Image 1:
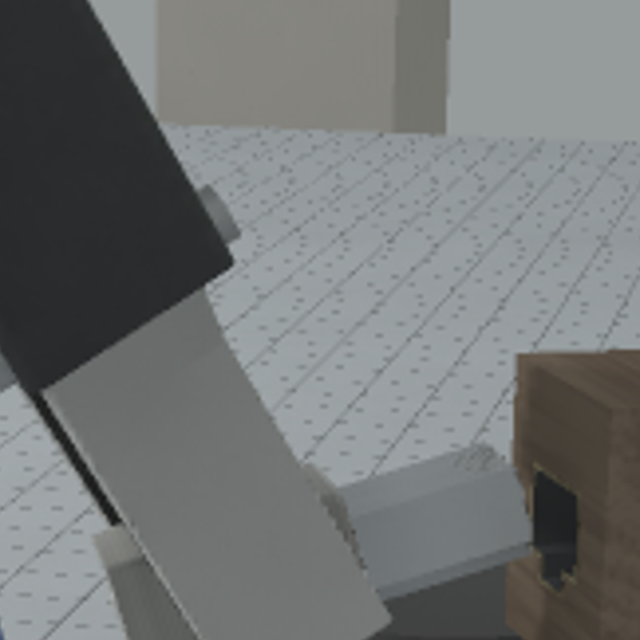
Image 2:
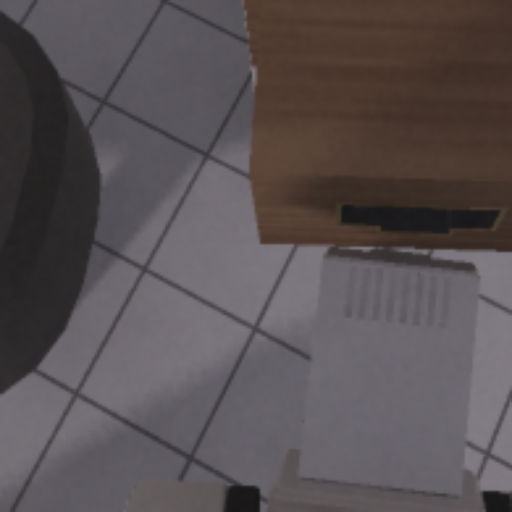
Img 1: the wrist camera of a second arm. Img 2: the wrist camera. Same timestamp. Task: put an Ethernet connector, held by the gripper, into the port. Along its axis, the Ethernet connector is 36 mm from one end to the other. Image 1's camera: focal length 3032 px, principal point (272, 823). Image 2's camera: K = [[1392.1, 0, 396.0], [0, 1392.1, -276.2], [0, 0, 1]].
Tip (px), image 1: (511, 488)
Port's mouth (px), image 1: (555, 522)
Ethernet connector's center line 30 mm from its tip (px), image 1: (181, 592)
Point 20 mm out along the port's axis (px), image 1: (332, 531)
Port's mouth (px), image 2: (418, 217)
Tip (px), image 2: (401, 259)
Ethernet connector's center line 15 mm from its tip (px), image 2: (379, 477)
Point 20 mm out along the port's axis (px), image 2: (415, 509)
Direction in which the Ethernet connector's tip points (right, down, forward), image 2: [0.11, -0.96, 0.26]
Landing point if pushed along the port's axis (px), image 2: (402, 208)
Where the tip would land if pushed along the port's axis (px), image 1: (551, 487)

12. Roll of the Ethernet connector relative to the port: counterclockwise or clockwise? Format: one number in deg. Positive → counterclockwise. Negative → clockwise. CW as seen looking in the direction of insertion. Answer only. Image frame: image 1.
1.9

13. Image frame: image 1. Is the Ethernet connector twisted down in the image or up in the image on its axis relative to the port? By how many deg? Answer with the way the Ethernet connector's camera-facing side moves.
Up, 1.9°

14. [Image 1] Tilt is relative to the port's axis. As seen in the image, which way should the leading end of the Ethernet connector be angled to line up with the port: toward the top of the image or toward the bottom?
bottom

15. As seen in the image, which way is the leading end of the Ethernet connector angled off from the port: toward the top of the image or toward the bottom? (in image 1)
top

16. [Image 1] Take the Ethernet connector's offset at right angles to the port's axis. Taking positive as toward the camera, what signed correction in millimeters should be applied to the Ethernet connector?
+0.7 mm

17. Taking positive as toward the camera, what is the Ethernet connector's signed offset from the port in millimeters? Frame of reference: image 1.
-0.7 mm

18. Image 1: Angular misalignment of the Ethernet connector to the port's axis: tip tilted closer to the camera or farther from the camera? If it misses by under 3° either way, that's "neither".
Closer

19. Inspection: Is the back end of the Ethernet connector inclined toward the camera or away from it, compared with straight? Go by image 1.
The back end is inclined 8.2° away from the camera.
